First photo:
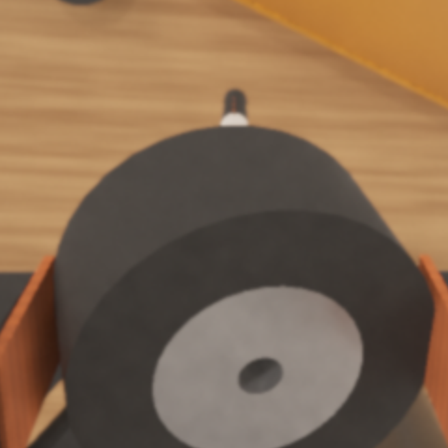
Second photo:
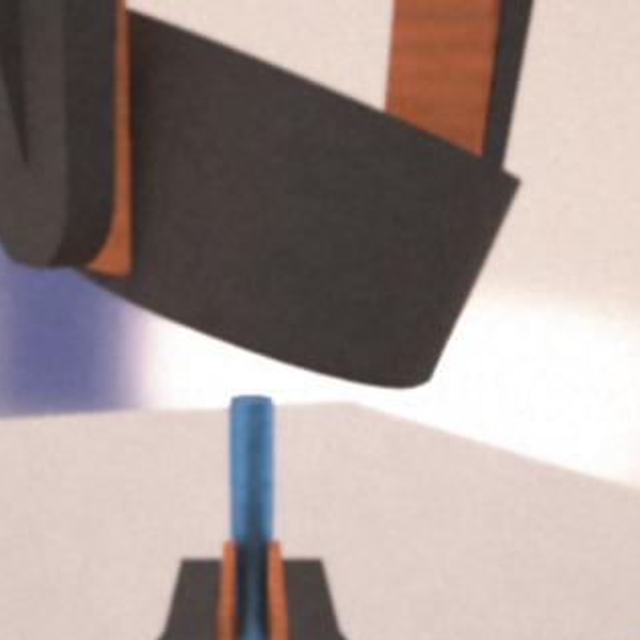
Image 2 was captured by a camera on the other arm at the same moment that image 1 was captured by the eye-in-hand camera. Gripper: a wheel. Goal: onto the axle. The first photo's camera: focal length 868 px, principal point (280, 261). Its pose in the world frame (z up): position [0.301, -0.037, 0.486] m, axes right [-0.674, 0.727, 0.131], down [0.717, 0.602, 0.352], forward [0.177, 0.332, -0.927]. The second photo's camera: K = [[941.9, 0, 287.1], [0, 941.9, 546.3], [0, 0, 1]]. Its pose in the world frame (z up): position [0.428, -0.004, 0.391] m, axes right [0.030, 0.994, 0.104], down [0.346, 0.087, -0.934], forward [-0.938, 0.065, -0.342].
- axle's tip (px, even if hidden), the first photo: (231, 249)
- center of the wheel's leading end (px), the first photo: (219, 272)
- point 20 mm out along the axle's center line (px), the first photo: (230, 299)
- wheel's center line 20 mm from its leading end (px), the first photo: (258, 369)
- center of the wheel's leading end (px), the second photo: (240, 307)
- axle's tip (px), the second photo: (251, 397)
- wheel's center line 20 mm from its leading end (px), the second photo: (311, 108)
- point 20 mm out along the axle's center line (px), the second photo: (251, 201)
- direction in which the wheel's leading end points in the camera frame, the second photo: [-0.36, 0.86, 0.37]
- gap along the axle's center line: 9.7 mm
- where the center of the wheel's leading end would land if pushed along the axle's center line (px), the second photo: (241, 399)
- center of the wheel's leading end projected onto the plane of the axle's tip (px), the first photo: (221, 249)

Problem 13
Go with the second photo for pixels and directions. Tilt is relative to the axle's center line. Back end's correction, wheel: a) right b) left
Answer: b

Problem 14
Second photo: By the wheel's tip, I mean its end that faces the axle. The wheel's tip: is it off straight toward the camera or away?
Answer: Away, by 2.5°.

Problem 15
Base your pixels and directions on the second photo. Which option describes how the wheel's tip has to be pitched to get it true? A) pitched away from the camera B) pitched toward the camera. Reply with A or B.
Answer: B

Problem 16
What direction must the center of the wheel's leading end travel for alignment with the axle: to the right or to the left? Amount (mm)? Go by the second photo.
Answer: right, 1.1 mm

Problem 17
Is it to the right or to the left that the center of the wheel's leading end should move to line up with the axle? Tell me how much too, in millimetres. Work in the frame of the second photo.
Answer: right, 1.1 mm

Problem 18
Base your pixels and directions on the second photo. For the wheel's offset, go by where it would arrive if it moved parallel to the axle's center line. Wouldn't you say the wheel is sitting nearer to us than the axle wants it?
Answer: Yes

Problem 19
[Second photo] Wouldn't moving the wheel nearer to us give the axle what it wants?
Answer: No
